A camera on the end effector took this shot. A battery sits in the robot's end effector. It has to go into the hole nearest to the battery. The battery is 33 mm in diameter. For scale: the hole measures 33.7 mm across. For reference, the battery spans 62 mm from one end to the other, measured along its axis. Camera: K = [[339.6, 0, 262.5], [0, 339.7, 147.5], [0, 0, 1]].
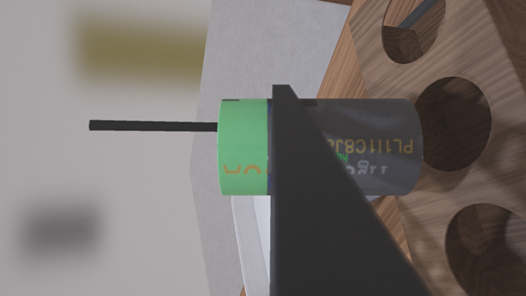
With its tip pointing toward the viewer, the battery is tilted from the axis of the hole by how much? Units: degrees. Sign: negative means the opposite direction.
+21
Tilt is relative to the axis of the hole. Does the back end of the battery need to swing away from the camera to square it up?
No
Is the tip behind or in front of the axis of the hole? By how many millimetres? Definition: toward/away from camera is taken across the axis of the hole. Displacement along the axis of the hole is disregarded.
Behind, 1.4 mm
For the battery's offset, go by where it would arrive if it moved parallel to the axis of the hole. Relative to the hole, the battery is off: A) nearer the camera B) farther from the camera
B
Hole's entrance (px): (443, 124)
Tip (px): (401, 147)
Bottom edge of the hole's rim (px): (441, 171)
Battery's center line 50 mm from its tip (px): (255, 147)
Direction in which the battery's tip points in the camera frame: [1.00, 0.00, 0.00]
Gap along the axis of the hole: 17.3 mm
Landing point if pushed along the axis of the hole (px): (439, 146)
